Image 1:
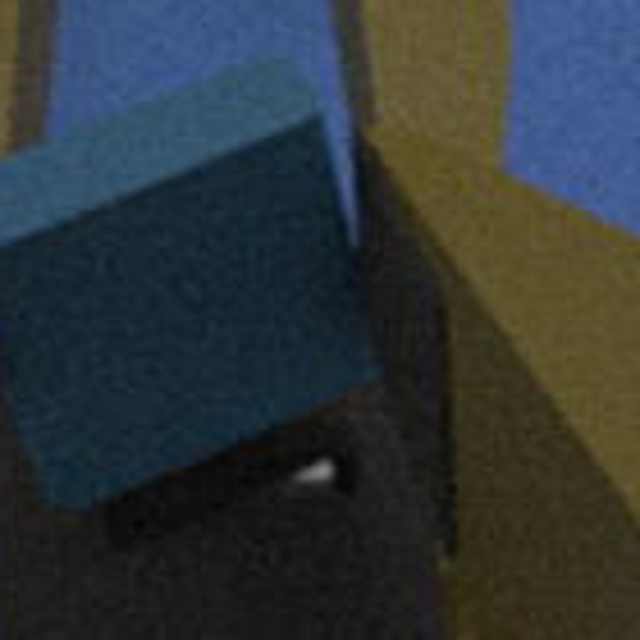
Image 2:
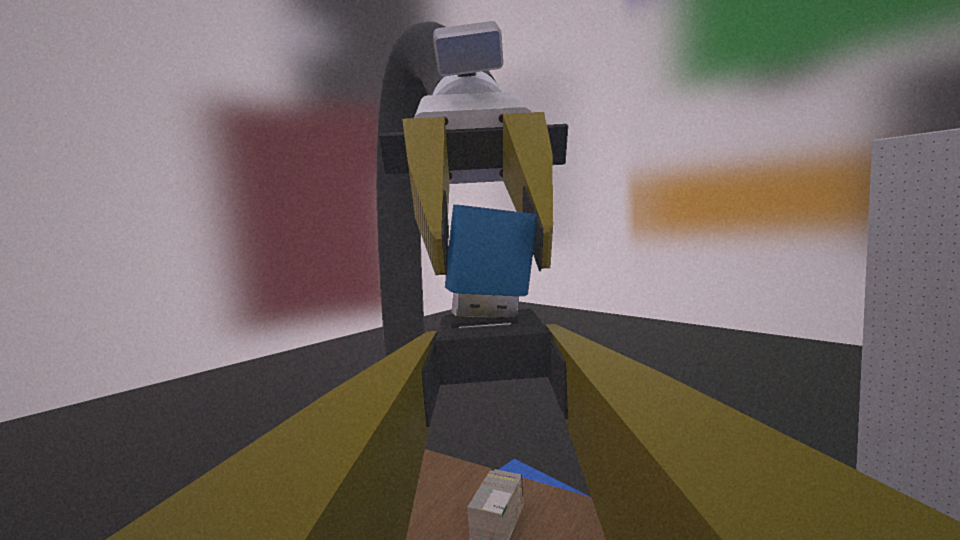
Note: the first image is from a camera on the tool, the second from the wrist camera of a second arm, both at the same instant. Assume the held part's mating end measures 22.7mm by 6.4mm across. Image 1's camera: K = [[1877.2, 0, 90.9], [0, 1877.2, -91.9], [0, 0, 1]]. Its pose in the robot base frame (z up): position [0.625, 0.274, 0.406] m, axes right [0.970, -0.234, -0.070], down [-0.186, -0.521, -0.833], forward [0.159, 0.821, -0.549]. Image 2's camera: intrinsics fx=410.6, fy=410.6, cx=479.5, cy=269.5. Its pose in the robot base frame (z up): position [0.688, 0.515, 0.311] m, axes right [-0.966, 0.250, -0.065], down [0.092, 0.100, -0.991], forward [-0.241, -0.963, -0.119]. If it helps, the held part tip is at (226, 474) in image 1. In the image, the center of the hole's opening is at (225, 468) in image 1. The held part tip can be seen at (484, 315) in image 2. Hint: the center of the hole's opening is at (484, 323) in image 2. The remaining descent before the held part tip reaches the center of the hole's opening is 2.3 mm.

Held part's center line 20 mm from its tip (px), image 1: (175, 310)
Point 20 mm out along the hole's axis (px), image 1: (217, 302)
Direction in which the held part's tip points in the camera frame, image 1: [0.24, 0.81, 0.54]
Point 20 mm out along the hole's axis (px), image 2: (481, 266)
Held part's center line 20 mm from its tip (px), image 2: (490, 259)
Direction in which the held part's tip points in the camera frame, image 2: [-0.11, 0.99, 0.11]
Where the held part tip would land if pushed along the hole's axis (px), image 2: (484, 321)
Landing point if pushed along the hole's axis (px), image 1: (227, 492)
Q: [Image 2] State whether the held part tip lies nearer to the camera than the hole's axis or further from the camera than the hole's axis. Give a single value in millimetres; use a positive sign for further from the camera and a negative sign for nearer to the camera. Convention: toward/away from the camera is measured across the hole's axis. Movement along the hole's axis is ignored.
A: 2.6
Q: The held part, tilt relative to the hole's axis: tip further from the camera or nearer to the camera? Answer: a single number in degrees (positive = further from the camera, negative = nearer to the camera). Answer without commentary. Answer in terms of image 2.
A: 0
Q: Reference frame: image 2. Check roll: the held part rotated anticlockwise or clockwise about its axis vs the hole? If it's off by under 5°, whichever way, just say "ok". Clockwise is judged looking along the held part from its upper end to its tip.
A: Anticlockwise
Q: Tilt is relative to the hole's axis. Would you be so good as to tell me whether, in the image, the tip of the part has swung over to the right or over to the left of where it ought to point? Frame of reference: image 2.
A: It has swung 10° over to the left.
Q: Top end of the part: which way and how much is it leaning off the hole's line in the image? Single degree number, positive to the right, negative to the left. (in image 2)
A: 10°
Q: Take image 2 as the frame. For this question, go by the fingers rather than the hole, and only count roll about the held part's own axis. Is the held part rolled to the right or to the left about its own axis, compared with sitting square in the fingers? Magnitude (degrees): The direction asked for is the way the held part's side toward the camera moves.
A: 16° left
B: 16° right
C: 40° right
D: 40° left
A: B
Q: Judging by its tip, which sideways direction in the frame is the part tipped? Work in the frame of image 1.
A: Right
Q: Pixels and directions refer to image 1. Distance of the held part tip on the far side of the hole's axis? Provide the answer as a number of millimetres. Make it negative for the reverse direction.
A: -2.6
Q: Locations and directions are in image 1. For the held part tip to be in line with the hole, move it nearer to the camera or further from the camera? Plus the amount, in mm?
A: Further, 2.6 mm
